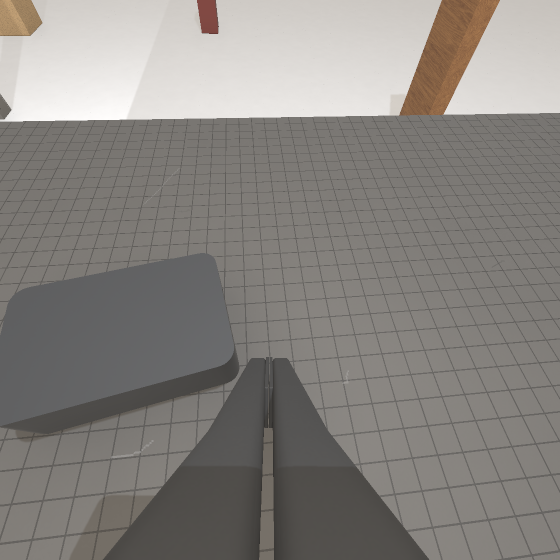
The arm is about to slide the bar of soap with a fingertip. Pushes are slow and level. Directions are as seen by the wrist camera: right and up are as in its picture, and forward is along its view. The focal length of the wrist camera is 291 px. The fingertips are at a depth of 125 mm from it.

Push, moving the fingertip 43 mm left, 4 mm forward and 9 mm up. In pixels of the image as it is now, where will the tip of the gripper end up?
(173, 348)

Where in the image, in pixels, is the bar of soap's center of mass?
(130, 336)

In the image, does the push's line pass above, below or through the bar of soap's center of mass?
Through it

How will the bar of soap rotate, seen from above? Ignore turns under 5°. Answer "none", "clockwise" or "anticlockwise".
none
